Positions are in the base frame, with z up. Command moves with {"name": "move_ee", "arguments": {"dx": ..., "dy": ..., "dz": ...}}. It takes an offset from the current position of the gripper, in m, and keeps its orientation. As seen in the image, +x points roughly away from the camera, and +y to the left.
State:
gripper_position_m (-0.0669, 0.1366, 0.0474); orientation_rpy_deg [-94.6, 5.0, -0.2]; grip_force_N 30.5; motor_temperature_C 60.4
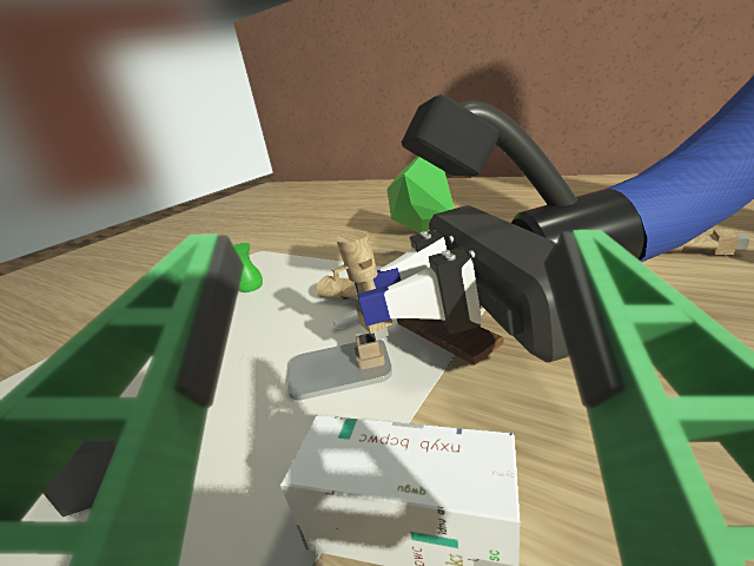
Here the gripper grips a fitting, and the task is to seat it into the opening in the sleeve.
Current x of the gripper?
-0.0669 m

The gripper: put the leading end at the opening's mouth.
{"name": "move_ee", "arguments": {"dx": 0.0004, "dy": 0.0080, "dz": -0.0008}}

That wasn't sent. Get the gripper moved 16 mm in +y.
{"name": "move_ee", "arguments": {"dx": 0.0000, "dy": 0.0160, "dz": 0.0000}}
